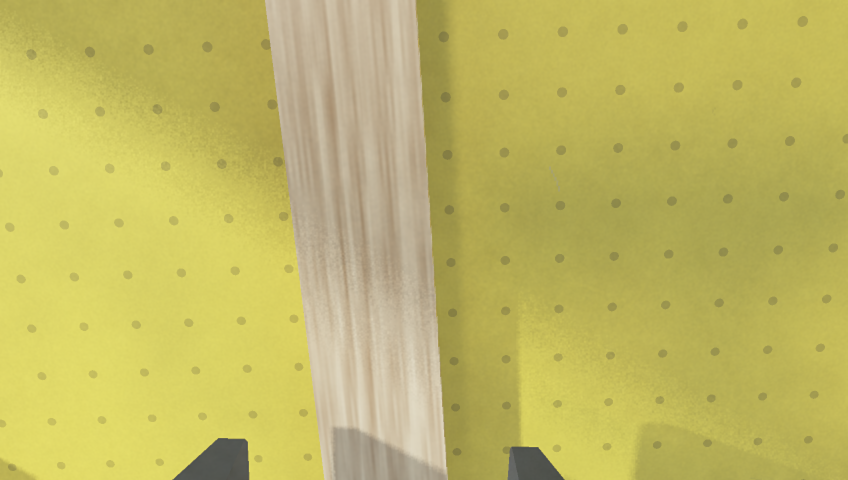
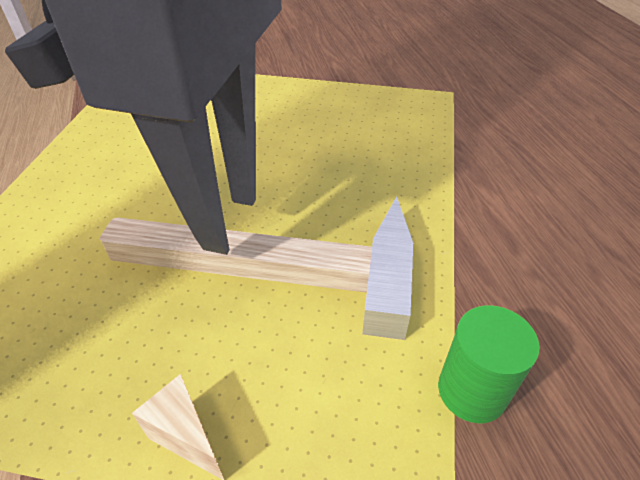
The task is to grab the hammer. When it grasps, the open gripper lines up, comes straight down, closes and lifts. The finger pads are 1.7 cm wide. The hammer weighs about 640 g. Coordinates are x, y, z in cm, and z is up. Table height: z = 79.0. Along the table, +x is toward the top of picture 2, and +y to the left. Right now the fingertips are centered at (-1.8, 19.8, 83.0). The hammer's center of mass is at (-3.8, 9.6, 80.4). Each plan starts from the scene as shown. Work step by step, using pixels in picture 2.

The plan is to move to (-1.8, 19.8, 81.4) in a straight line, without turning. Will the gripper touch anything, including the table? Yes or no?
Path of the gripper's tip: (231, 225) to (234, 240)
Height above the table: 4.0 cm to 2.4 cm
Nothing is in the way.
Answer: No

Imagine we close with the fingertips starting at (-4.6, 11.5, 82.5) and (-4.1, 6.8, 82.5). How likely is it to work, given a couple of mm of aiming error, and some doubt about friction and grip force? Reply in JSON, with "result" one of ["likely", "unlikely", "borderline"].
Open fingertips: (349, 259) and (416, 254)
Their height above the table: 3.5 cm
Way in: clear.
Between the pads: nothing. They close 0.6 cm short of it.
Answer: {"result": "unlikely"}

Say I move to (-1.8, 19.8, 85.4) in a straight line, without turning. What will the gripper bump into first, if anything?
Path of the gripper's tip: (231, 225) to (226, 200)
Height above the table: 4.0 cm to 6.4 cm
Nothing is in the way.
Answer: Nothing
